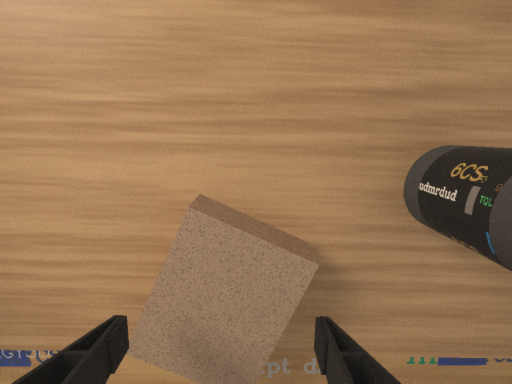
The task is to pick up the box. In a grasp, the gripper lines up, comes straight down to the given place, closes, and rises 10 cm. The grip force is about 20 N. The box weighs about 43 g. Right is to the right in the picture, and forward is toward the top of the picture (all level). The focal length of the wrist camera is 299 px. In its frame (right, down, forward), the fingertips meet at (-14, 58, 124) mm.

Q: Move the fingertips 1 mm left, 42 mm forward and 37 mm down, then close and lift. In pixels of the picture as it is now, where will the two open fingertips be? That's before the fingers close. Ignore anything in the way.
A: (150, 209) and (301, 211)

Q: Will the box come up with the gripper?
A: No

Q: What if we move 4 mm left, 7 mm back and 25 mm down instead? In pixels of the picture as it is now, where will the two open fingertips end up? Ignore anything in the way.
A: (141, 312) and (295, 313)

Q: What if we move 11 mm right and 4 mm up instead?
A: (150, 338) and (342, 339)

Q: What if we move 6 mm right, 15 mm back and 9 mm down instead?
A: (151, 349) and (321, 349)

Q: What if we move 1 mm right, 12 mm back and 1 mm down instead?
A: (134, 355) and (316, 356)

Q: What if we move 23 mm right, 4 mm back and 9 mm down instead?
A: (188, 326) and (360, 327)
